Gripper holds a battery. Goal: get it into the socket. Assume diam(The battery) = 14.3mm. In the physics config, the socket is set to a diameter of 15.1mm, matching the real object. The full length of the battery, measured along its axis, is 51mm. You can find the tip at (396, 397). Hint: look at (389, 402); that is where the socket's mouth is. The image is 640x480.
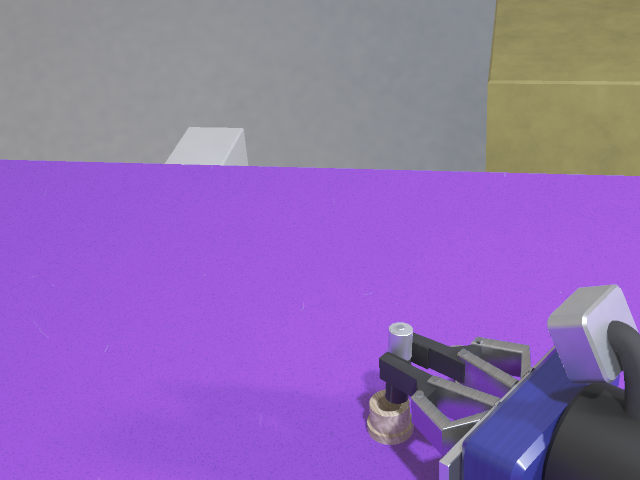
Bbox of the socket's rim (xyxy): [377, 393, 401, 410]
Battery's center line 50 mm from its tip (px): (400, 328)
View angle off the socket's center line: 48 degrees
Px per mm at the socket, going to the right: 1.6
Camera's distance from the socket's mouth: 60.5 cm
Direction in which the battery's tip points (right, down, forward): [-0.01, 0.88, 0.48]
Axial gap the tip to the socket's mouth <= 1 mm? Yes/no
No
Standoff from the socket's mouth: 7 mm
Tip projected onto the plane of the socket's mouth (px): (397, 405)
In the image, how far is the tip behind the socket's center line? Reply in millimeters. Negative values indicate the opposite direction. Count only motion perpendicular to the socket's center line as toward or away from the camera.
-3
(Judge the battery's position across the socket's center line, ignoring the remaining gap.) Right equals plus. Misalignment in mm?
5 mm
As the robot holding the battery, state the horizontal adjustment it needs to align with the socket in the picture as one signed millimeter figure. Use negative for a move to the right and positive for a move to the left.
+5 mm
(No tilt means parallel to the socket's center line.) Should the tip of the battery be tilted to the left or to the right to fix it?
The tip should be tilted to the right.
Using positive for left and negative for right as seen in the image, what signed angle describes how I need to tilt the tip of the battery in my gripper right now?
-5°
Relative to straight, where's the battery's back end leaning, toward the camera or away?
It's leaning away from the camera.
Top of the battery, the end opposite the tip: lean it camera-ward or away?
Camera-ward
